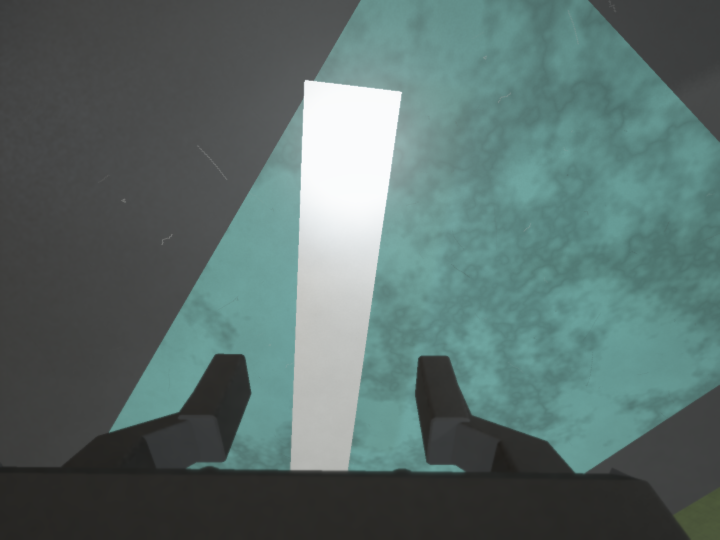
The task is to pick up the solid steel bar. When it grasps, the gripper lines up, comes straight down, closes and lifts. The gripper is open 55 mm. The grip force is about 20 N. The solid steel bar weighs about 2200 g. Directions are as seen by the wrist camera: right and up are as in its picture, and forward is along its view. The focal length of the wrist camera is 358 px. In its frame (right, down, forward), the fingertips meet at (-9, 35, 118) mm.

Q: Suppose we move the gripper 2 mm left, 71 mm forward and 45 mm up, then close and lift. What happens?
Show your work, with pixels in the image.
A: Open fingertips: (286, 250) and (390, 250)
Their height above the table: 19 mm
Way in: clear.
The fingers overlap it by 10 mm from their tips.
Width at the pads: 41 mm
Once gripped, the pads press on it about 5° from head-on.
Weight: about 2200 g
Center of mass: (333, 320), 47 mm horizontally from the middle of where it's gripped
That's more twist than the pads can resist.
Answer: It swings in the fingers, since they grip too far from its center of mass.

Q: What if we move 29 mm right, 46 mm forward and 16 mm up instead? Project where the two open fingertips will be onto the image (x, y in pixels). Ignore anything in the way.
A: (344, 309) and (464, 310)

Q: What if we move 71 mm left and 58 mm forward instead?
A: (142, 340) and (253, 340)

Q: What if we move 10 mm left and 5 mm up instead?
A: (217, 359) and (384, 361)

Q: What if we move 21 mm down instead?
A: (250, 438) and (417, 440)

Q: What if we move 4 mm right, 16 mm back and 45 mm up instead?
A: (244, 233) and (438, 234)

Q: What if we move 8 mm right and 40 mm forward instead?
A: (294, 348) and (419, 349)

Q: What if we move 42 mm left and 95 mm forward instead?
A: (227, 328) and (320, 328)

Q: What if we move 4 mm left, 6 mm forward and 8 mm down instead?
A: (241, 393) and (400, 395)
